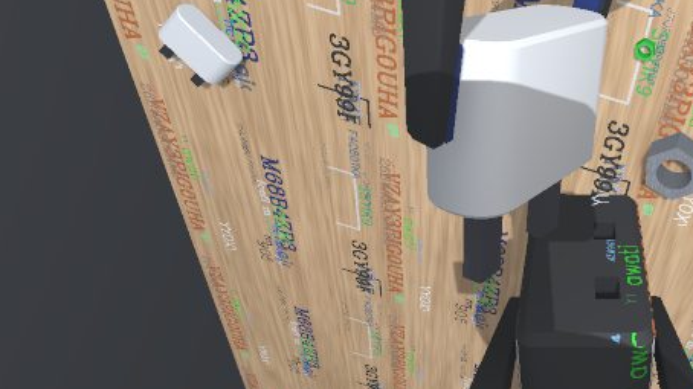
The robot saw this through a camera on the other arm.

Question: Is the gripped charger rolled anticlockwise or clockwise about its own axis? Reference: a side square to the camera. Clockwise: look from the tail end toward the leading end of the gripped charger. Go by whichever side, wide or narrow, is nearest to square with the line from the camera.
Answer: Clockwise
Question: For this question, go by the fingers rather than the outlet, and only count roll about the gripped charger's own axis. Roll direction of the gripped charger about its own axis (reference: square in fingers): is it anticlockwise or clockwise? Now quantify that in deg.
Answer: 0.1° clockwise
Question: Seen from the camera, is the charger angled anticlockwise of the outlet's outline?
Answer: No
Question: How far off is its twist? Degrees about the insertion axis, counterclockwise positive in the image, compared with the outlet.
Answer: -27.3
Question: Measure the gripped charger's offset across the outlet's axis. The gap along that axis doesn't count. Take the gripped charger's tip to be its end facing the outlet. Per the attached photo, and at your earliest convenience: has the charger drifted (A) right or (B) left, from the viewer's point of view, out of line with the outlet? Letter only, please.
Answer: B
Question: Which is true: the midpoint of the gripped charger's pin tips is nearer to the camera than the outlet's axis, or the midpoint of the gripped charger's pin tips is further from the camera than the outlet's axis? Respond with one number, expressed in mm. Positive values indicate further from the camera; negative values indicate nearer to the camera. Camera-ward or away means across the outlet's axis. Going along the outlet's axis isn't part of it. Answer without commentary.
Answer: -7.7
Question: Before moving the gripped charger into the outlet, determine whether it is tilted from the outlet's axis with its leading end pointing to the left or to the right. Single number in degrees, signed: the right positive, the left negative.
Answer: -6.1
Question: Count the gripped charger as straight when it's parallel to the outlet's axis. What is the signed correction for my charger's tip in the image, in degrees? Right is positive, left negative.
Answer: 6.1°
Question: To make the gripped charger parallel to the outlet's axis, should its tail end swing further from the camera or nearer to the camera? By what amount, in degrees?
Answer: 3.8° nearer
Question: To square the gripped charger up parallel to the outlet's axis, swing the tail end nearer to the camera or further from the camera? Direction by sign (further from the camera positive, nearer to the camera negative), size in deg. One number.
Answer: -3.8
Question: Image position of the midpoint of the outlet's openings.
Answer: [605, 257]
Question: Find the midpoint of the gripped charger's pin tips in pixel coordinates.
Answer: [513, 251]
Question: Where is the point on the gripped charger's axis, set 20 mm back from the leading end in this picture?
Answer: [518, 157]
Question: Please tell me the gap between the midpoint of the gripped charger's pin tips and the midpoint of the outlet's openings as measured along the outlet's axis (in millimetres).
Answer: 7.1
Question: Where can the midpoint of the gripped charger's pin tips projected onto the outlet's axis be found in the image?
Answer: [606, 229]
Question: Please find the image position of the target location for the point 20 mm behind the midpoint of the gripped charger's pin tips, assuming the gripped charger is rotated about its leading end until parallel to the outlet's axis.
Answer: [506, 159]
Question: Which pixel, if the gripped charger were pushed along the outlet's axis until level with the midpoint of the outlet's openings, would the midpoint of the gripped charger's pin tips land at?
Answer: [516, 280]
